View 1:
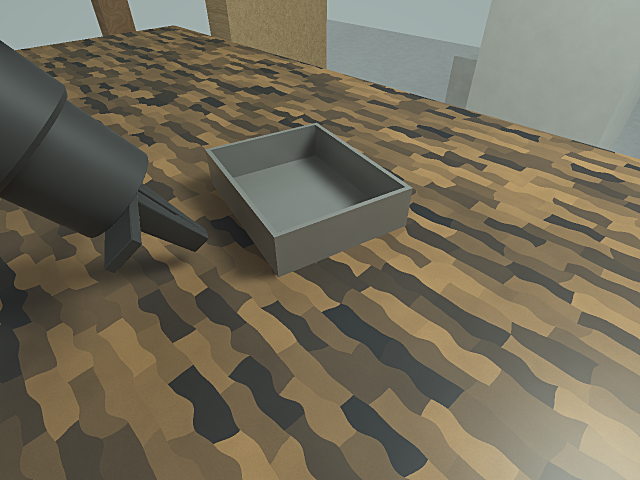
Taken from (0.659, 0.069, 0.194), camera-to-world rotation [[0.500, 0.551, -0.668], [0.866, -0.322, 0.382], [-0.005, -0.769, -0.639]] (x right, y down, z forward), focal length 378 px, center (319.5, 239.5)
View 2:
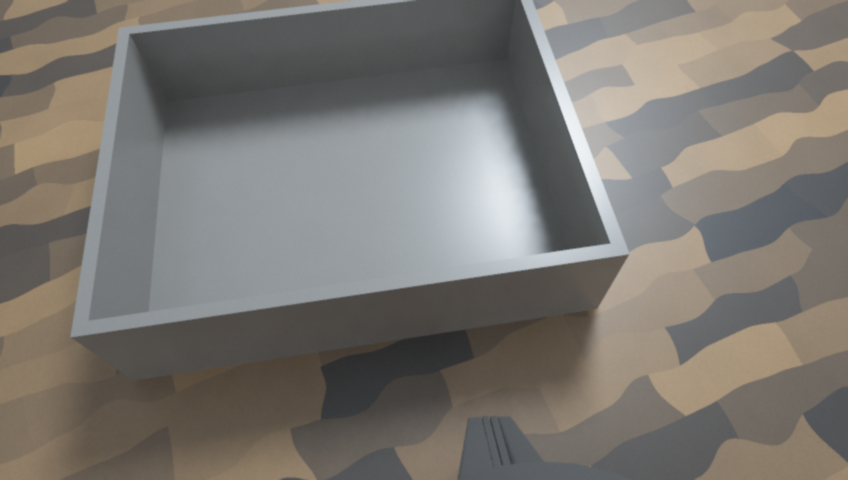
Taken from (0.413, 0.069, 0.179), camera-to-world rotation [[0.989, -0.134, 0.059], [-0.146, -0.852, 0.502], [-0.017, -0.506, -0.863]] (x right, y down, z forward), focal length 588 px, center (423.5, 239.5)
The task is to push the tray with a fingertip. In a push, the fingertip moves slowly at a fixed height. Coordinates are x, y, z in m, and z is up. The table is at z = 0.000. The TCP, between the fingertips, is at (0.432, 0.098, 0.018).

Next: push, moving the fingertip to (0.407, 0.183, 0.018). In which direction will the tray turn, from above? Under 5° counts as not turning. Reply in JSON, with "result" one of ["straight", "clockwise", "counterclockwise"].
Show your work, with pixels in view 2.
The push goes from (489, 442) to (364, 194).
In view 2, it goes mostly up.
The center of mass is at (349, 173). Projected to the push's height, it's at (347, 163).
The push's line passes through the center of mass.
Pushing up, through the center of mass, slides it with almost no turn.
Answer: {"result": "straight"}

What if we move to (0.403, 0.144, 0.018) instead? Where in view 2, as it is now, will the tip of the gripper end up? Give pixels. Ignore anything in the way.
(363, 301)

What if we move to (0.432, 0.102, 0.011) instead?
(485, 434)

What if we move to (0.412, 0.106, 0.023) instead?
(408, 419)
